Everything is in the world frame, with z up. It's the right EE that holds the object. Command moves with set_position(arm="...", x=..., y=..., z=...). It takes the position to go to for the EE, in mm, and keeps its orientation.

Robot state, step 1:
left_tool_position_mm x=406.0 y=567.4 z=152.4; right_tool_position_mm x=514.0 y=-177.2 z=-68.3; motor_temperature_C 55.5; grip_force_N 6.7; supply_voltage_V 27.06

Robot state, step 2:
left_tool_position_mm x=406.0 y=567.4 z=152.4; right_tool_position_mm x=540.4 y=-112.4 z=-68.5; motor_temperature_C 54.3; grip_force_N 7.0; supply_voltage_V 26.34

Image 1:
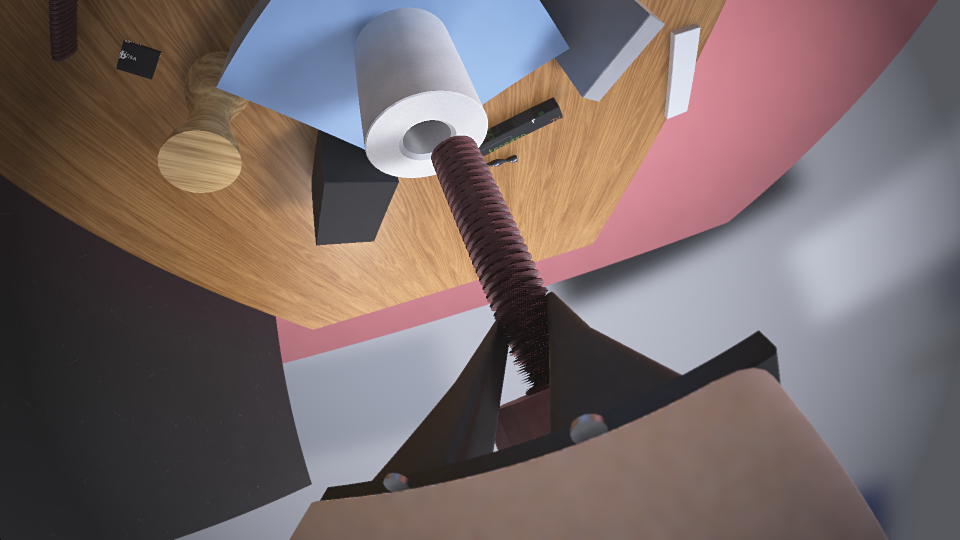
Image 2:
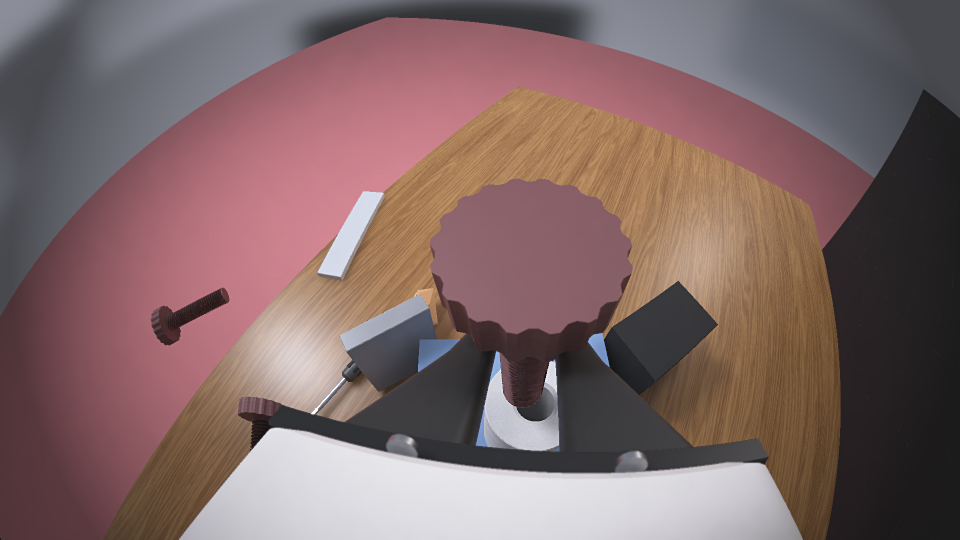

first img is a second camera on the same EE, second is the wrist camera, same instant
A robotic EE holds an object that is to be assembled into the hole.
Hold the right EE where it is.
set_position(arm="right", x=540.4, y=-112.4, z=-68.5)
